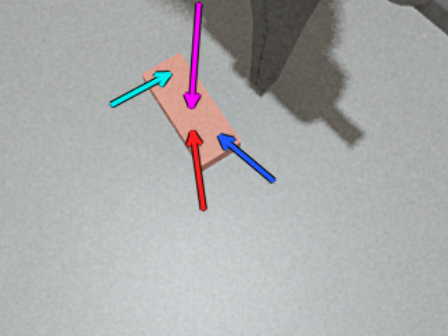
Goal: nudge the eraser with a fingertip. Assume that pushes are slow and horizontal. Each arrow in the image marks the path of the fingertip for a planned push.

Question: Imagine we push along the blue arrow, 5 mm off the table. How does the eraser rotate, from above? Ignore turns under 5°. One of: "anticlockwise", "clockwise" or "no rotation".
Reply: no rotation
